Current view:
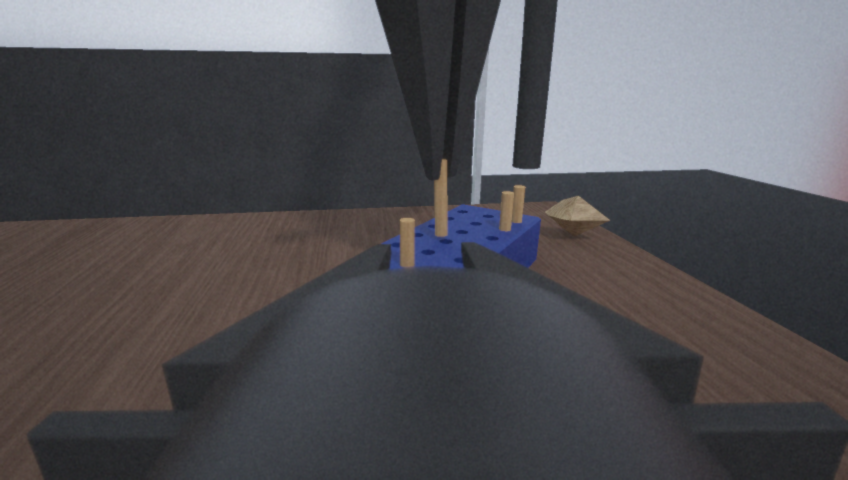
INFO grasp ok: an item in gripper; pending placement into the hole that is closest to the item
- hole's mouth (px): [446, 241]
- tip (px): [441, 234]
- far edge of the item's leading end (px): [441, 232]
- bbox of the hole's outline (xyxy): [439, 239, 452, 243]
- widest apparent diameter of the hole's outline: 13 px
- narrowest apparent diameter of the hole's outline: 5 px
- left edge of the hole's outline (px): [439, 241]
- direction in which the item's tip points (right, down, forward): [0.03, 0.94, 0.34]
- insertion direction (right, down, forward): [-0.01, 0.94, 0.35]

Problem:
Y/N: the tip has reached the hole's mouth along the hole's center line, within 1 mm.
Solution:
no
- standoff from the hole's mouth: 2.7 mm
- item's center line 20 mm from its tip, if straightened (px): [442, 198]
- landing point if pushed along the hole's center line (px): [441, 239]

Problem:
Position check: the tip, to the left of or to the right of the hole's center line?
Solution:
left

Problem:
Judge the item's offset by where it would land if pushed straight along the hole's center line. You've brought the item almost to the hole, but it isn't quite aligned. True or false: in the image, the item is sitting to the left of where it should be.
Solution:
True
